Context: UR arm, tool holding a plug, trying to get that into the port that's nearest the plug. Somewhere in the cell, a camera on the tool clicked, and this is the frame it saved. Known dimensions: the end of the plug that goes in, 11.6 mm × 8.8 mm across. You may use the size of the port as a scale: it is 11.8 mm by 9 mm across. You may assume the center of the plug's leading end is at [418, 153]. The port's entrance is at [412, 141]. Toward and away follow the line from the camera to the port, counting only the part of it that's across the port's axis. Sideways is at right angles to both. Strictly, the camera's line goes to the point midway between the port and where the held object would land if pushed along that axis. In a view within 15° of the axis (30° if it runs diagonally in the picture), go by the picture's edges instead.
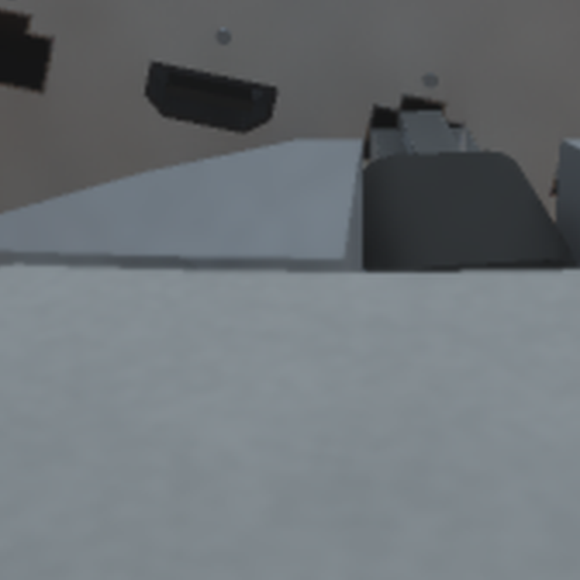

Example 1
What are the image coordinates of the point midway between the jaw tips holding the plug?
[459, 220]
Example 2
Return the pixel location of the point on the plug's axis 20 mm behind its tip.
[447, 223]
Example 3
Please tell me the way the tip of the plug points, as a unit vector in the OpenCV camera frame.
[-0.09, -0.30, 0.95]
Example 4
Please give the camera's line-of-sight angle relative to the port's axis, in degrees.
22
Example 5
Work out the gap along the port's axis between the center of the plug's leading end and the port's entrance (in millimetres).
7.8
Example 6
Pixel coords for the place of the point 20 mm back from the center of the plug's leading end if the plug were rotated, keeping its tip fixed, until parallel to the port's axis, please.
[454, 216]
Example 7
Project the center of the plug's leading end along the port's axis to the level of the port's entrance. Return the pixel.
[407, 132]
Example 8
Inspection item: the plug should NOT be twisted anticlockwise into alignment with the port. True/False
True
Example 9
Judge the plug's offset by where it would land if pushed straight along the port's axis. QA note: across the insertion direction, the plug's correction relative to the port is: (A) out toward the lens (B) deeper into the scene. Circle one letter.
B
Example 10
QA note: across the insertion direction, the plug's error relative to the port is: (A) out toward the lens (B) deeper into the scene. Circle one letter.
A
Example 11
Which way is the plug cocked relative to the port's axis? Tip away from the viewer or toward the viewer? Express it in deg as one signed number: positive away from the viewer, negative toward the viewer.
-1
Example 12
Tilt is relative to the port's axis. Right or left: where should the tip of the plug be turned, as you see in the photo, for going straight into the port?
left
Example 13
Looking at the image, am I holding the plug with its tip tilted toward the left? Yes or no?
No
